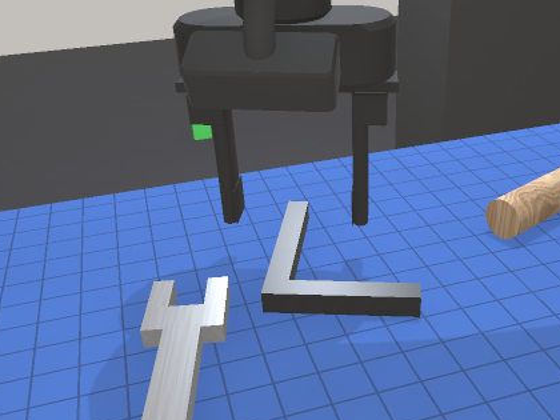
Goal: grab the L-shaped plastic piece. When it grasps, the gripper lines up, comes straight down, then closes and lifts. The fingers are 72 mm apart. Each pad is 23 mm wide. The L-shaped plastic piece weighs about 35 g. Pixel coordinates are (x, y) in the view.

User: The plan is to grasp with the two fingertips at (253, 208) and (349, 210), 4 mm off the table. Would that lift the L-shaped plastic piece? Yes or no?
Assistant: Yes
